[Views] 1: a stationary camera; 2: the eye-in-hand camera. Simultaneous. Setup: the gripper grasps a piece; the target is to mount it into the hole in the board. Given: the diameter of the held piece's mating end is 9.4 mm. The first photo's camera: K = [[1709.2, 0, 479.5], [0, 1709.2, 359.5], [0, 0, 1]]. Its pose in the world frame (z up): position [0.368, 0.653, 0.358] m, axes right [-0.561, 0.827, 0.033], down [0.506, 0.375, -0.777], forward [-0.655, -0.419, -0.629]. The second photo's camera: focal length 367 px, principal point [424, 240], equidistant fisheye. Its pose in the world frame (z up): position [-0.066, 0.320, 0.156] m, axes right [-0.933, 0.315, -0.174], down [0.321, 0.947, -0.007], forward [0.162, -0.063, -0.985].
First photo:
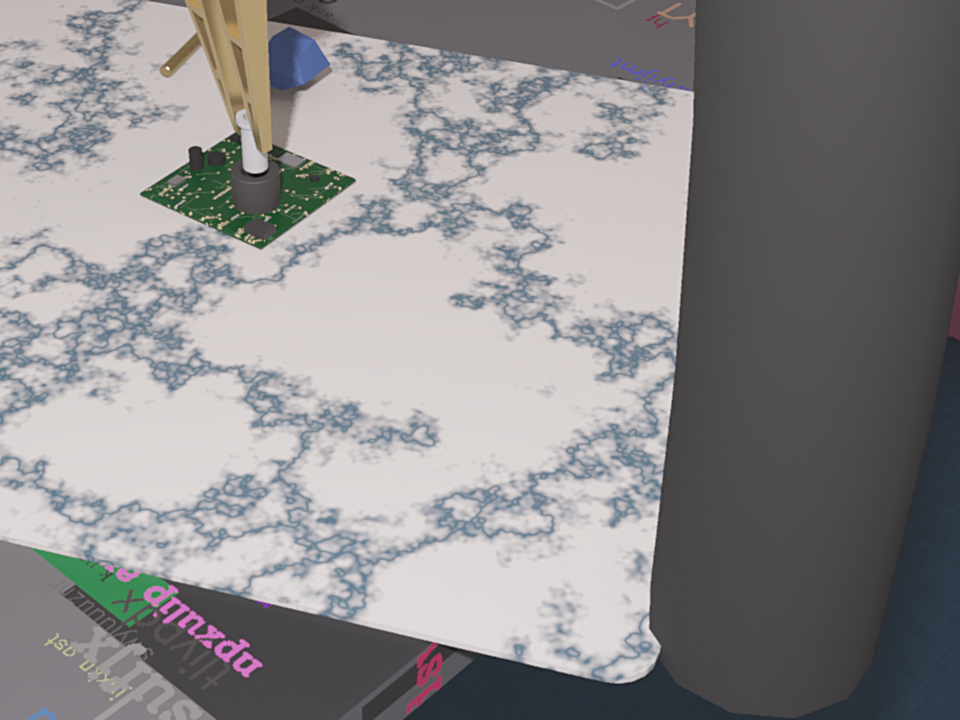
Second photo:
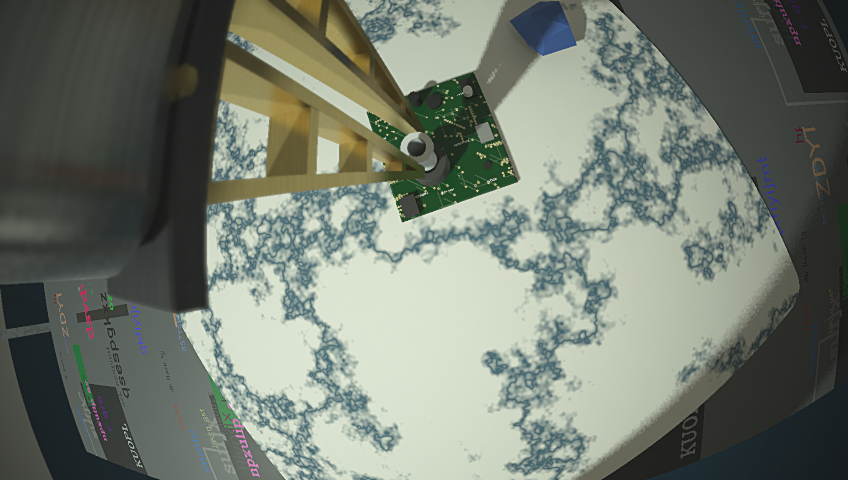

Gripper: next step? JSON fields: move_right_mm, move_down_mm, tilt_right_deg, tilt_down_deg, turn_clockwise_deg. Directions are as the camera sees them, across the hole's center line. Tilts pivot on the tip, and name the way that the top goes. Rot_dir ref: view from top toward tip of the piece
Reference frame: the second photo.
{"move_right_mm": -0.5, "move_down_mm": 0.0, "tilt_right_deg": 0, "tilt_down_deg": 0, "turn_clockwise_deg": 0}
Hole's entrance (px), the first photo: [254, 169]
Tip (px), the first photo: [255, 166]
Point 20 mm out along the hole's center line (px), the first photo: [252, 124]
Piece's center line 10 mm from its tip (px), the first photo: [254, 144]
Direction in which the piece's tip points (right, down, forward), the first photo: [-0.03, 0.78, 0.63]
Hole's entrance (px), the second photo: [425, 160]
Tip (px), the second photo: [426, 160]
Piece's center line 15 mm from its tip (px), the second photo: [420, 151]
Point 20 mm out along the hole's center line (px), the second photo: [417, 149]
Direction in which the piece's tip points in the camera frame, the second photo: [0.17, 0.01, 0.98]
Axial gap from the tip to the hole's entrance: 1.4 mm
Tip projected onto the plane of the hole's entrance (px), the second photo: [426, 160]
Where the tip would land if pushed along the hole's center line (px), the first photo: [255, 169]
